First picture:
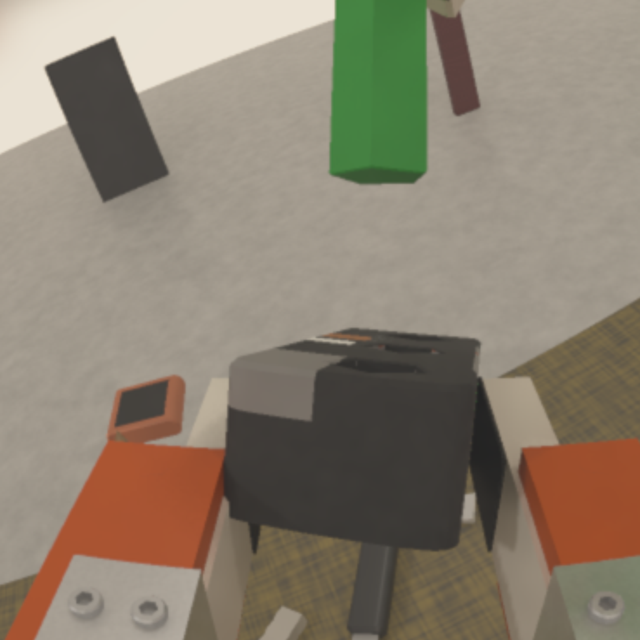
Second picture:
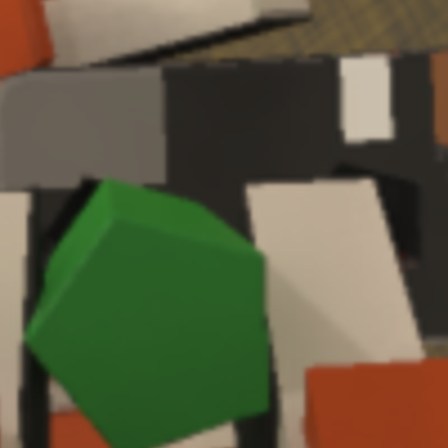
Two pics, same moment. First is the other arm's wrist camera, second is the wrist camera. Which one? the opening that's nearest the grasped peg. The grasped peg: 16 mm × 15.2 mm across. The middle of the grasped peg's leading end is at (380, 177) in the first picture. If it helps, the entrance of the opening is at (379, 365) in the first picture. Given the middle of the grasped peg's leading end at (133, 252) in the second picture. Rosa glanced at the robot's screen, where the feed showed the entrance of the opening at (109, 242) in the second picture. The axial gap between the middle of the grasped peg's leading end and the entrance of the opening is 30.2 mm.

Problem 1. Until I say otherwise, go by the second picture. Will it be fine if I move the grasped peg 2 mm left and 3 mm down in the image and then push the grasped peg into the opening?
No. Tilt the grasped peg's rear end 4° down in the image, pivoting on its tip. Then make that move, and push it straight in.
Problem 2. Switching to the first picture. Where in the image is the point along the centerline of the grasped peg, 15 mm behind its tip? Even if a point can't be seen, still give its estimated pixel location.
(381, 90)
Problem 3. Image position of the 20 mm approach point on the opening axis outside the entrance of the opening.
(390, 239)
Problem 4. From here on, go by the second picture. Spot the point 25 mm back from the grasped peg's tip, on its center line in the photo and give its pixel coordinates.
(140, 274)
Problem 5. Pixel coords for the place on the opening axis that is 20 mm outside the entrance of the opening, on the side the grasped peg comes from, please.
(110, 266)
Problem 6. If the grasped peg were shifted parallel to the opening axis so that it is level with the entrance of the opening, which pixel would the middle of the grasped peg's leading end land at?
(129, 218)
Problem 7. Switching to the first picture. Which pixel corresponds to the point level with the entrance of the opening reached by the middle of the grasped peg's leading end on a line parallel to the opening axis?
(365, 362)
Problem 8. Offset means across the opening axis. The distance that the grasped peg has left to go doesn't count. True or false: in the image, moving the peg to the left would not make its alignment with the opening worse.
False
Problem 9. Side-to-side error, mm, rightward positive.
-2 mm
